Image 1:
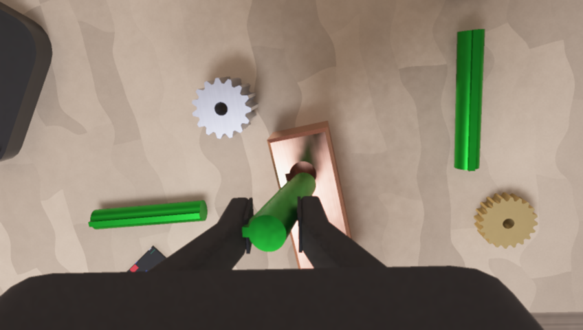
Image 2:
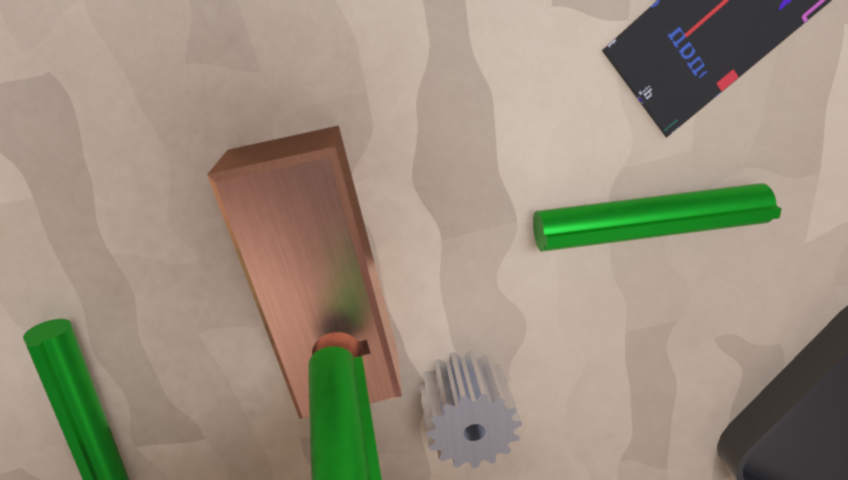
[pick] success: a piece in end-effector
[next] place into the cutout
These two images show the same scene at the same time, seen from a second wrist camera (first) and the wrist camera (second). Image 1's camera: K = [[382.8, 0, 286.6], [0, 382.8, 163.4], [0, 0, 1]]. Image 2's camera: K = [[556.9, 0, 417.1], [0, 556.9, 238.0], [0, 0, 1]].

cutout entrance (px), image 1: (302, 174)
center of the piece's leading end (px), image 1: (303, 185)
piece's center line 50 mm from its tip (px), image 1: (280, 215)
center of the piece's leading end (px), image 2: (331, 364)
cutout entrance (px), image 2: (337, 353)
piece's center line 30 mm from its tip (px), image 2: (339, 458)
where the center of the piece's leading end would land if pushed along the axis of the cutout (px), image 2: (333, 345)
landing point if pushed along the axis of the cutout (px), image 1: (304, 179)
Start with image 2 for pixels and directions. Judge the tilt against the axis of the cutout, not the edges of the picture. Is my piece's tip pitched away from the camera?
No.
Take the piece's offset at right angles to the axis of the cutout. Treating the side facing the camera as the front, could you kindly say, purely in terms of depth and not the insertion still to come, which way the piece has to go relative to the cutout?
Toward the back
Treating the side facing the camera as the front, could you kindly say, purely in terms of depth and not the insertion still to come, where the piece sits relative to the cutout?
In front of it
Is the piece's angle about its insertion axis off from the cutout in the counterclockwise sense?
No.
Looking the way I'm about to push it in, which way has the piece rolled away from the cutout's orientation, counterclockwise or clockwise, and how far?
Clockwise, 11°.
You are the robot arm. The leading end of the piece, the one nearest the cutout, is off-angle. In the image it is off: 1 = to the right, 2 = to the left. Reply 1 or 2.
2
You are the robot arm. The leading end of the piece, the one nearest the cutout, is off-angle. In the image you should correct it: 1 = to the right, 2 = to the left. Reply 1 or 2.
1
